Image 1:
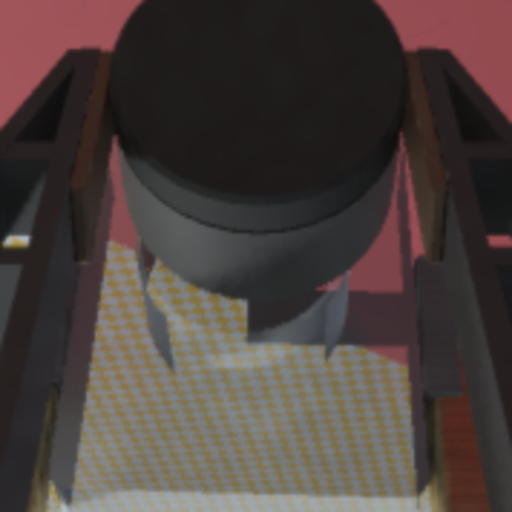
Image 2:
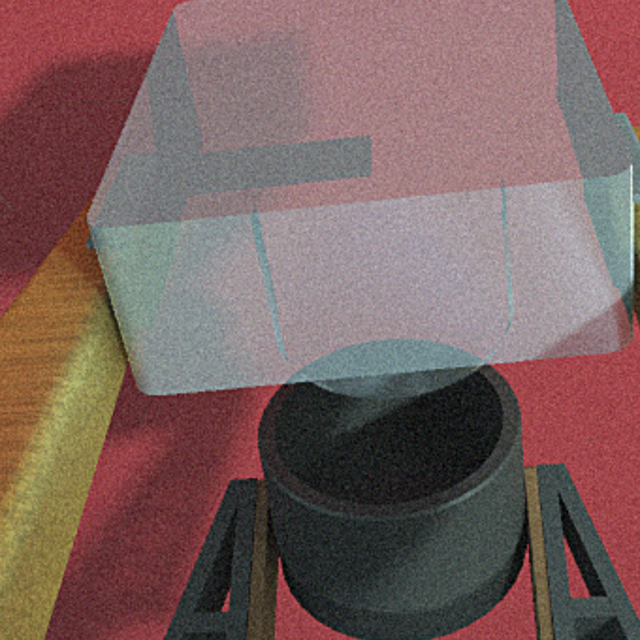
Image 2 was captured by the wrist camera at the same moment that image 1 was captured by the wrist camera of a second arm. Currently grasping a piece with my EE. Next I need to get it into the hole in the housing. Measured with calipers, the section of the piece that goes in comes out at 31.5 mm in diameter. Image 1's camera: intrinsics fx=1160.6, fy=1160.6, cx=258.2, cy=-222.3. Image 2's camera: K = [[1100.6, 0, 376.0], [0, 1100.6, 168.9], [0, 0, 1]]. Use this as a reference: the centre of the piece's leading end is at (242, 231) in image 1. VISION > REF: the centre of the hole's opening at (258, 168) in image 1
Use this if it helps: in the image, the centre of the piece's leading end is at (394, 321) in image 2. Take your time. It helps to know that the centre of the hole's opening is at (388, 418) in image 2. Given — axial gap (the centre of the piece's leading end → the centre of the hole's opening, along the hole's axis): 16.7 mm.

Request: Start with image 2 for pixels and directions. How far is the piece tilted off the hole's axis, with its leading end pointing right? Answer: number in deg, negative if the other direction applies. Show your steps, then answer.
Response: Leading end at (394, 321)
30 mm back along its center line: (366, 121)
If it were straight, that would be at (372, 117)
The difference has a component of 6.2 px left
At about 8.42 px/mm, that's 6.2 / 8.42 = 0.7 mm
Its rear end leans asin(0.7 / 30) = 1° that way, so its leading end points right
=> 1

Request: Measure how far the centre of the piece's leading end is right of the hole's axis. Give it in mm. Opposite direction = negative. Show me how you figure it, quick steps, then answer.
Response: Leading end at (394, 321), hole at (388, 418)
Gap along the axis ≈ 16.7 mm
Pushed straight in, it lands at (405, 418)
Its miss has a component of 16.5 px right
Scale that way ≈ 7.17 px/mm
Offset = 16.5 / 7.17 = 2.3 mm
=> 2.3

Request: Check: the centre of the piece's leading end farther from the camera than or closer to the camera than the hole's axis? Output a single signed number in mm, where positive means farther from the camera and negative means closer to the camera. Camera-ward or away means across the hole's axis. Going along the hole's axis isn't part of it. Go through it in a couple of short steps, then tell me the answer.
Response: Image 2: leading end at (394, 321), hole at (388, 418)
Image 1: leading end at (242, 231), hole at (258, 168)
Let g be the gap along the axis, d the offset away from image 2's camera, and s the offset to the right in image 2
s ≈ 2.3 mm
In image 2 it looks 12.4 mm out along the axis: 0.75 g + 0.66 d - 0.01 s = 12.4
In image 1 it looks 8.6 mm out along the axis: 0.51 g - 0.86 d - 0.08 s = 8.6
Solving: g = 16.8 mm, d = -0.3 mm
=> -0.3
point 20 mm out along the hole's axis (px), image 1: (258, 241)
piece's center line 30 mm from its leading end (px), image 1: (248, 329)
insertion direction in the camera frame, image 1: [0.00, -0.76, -0.65]
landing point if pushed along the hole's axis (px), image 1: (241, 169)
